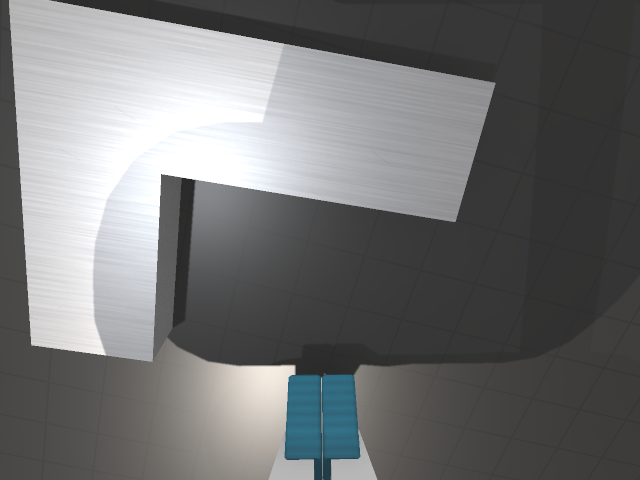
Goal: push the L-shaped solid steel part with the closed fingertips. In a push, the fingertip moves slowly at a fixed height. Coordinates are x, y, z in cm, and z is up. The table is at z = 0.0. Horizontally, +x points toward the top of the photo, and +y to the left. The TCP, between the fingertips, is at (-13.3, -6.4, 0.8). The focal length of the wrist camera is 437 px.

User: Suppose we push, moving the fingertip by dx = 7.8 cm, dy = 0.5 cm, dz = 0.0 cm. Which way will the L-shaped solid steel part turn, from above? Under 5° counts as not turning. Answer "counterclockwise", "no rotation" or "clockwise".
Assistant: counterclockwise
